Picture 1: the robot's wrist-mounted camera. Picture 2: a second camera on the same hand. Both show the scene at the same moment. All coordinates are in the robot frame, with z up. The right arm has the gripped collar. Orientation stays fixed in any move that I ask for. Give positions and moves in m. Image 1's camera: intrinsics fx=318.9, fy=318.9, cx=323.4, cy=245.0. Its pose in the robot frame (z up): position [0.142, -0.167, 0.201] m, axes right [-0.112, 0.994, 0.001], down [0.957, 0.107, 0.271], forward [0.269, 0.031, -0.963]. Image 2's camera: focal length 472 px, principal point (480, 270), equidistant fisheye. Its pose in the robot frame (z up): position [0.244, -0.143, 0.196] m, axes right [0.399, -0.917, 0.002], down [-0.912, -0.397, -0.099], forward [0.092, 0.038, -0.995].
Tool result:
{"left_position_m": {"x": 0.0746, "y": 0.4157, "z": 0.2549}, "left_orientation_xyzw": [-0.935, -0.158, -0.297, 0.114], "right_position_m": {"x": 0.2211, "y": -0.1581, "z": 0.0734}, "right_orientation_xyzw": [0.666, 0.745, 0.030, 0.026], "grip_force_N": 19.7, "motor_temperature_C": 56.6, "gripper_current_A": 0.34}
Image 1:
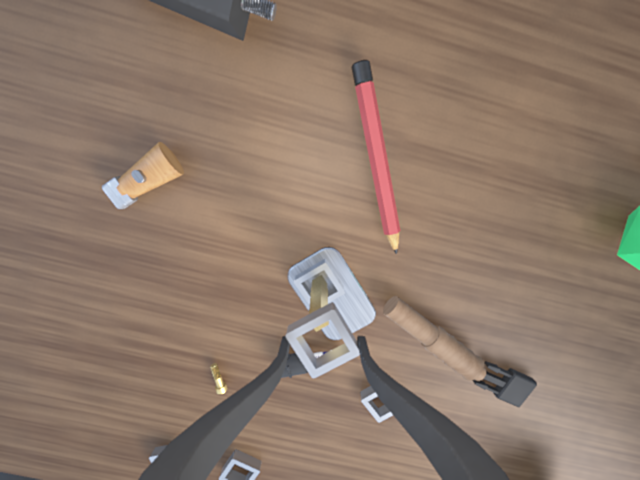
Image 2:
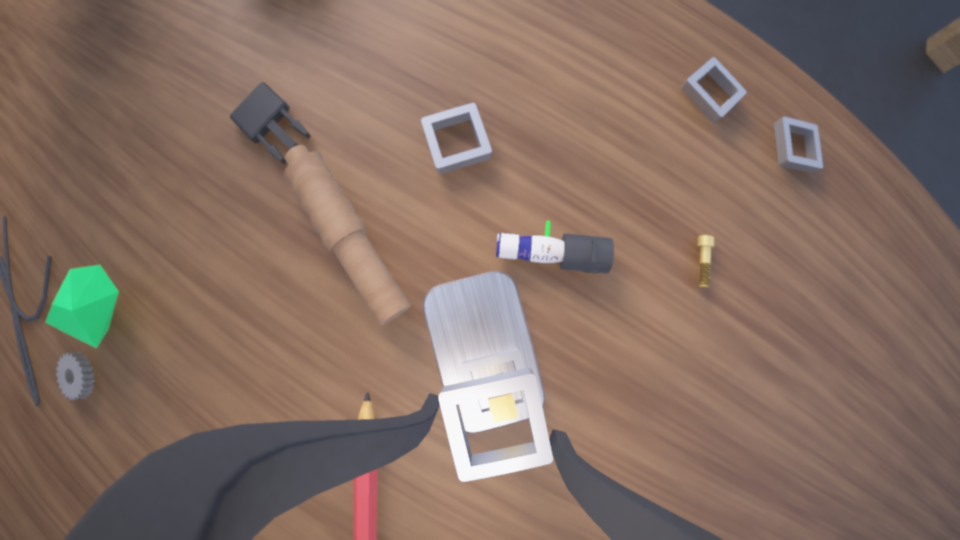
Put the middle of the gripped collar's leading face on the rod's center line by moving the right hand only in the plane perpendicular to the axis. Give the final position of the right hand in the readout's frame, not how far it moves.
{"x": 0.2224, "y": -0.1603, "z": 0.0734}
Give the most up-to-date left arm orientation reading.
[-0.935, -0.158, -0.297, 0.114]
